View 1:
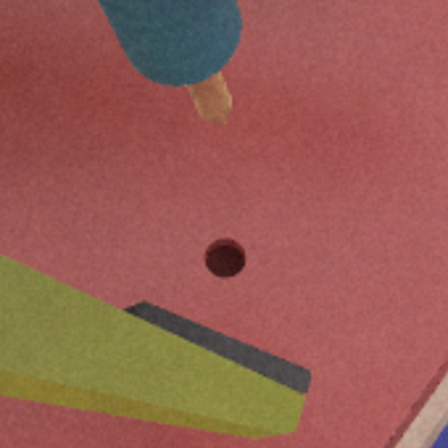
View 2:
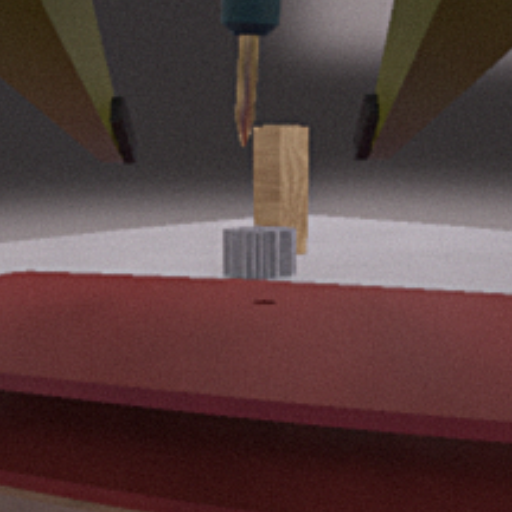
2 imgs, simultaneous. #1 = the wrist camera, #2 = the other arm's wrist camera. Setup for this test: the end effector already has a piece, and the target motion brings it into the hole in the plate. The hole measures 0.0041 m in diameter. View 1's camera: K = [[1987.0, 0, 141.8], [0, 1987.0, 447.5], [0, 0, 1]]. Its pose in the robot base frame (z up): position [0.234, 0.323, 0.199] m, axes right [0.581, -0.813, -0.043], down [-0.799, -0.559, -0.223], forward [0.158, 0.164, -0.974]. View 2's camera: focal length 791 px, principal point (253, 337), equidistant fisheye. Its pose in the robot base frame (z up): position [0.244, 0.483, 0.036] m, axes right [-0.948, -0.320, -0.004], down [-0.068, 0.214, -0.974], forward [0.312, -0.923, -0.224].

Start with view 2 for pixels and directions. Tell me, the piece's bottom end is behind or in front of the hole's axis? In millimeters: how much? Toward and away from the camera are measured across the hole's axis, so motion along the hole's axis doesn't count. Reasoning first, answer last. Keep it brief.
View 2: tip at (243, 146), hole at (264, 302)
View 1: tip at (222, 124), hole at (225, 258)
Let g be the gap along the axis, d the offset away from view 2's camera, and s the offset to the right in view 2
s ≈ -3.3 mm
In view 2 it looks 25.4 mm out along the axis: 0.98 g + 0.18 d = 25.4
In view 1 it looks -0.1 mm across the axis (right is positive): 0.96 d - 0.29 s = -0.1
Solving: g = 26.1 mm, d = -1.1 mm
So: in front, 1.1 mm
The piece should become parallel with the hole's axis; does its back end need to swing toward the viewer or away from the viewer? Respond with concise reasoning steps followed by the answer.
If it were straight, the piece would be seen about 91° from end-on
It's seen about 83° from end-on
Its back end leans 91 - 83 = 8° toward the viewer, so its tip points away from the viewer
So: away
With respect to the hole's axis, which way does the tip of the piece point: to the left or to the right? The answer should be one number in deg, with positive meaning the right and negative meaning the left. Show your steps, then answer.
Tip at (243, 146)
20 mm back along its center line: (250, 24)
If it were straight, that would be at (243, 25)
The difference has a component of 7.2 px to the right
At about 6.27 px/mm, that's 7.2 / 6.27 = 1.1 mm
Its back end leans asin(1.1 / 20) = 3° that way, so its tip points to the left
So: -3
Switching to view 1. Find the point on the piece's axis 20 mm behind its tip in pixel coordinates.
(181, 29)
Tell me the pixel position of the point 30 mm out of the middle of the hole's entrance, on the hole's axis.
(224, 144)
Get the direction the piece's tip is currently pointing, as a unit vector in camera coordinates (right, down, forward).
[0.20, 0.21, 0.96]
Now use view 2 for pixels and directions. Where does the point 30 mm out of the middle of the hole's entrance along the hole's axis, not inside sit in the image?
(263, 122)
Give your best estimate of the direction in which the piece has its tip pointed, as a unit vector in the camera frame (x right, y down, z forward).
[-0.05, 0.93, 0.36]
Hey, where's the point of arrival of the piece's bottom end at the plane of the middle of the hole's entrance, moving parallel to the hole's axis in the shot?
(244, 303)
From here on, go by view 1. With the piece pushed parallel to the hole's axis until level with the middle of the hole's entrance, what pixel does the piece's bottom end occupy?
(223, 225)
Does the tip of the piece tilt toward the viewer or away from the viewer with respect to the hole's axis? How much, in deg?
away, 1°
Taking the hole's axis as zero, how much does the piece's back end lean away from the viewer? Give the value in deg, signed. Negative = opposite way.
-1
